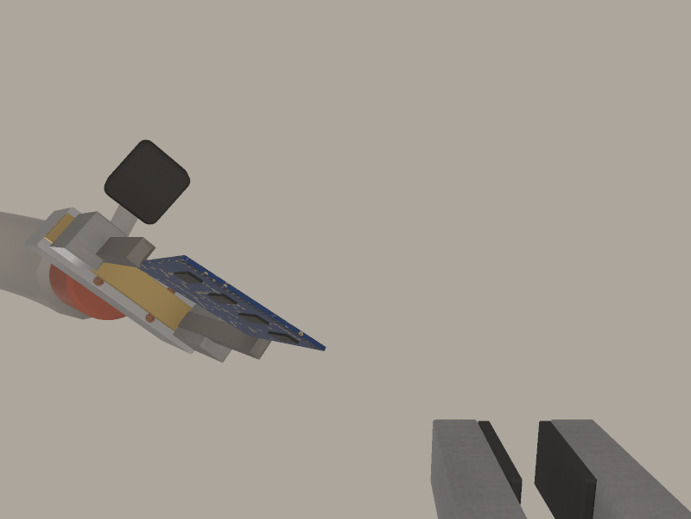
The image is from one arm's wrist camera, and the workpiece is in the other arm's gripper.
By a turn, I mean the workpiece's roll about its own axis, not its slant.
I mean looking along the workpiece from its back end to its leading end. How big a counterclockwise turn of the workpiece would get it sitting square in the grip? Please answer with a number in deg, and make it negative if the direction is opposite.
5

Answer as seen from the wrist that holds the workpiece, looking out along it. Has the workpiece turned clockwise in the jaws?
Yes

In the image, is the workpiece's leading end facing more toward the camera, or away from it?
Toward

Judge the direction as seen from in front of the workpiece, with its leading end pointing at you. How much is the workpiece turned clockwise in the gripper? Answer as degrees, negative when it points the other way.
-5

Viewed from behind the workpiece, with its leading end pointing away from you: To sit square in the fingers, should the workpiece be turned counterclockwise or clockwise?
Counterclockwise
